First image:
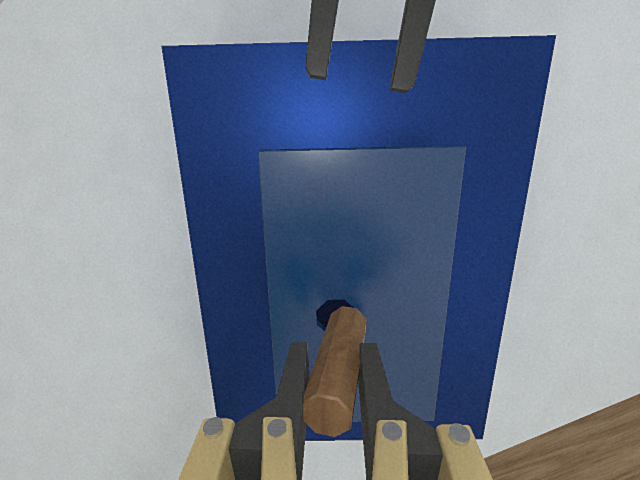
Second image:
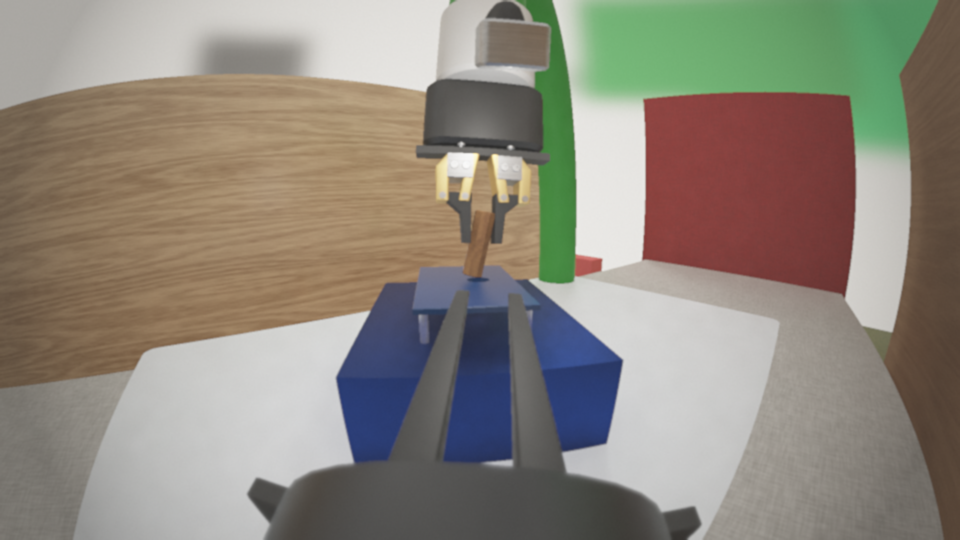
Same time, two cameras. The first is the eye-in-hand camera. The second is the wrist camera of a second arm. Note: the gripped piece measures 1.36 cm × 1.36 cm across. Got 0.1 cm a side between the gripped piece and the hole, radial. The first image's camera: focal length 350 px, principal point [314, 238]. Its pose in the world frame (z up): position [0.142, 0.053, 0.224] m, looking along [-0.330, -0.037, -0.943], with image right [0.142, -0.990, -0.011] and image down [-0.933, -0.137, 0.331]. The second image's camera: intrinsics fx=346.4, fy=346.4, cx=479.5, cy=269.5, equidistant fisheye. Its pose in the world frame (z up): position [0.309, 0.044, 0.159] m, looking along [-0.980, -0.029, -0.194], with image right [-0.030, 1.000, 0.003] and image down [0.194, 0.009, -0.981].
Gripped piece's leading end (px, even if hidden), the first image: [348, 322]
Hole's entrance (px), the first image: [336, 317]
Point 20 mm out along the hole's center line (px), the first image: [338, 349]
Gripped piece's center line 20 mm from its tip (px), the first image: [340, 355]
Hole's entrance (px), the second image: [478, 279]
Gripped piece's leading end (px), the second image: [471, 275]
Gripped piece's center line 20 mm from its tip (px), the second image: [477, 247]
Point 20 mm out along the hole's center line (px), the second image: [478, 251]
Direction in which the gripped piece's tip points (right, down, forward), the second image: [-0.21, 0.97, 0.16]
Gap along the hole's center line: 3.5 mm
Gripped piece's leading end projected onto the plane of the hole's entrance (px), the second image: [471, 279]
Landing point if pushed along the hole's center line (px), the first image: [347, 317]
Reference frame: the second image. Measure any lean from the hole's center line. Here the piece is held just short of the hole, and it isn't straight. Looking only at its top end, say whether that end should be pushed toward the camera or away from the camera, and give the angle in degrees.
Toward the camera, 1.7°
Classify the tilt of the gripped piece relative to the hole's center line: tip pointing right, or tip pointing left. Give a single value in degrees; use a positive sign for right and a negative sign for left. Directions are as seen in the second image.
-11.9
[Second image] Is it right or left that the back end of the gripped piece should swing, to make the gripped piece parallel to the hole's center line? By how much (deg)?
Left, 11.9 deg
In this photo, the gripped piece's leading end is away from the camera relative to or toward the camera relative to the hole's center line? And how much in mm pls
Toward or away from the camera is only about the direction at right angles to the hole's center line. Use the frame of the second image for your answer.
Toward, 0.6 mm
